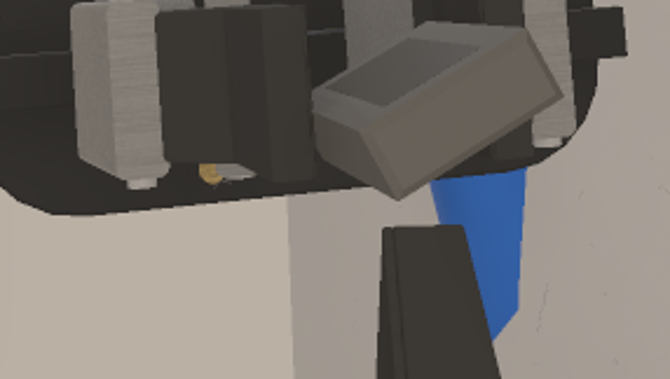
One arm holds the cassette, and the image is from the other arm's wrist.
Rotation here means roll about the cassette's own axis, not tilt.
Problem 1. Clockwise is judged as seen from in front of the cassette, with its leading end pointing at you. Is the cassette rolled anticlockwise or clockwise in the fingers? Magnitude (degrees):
25° anticlockwise
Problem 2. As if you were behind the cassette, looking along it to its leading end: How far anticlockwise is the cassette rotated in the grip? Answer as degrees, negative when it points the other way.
-25
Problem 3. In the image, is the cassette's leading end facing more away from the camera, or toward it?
toward
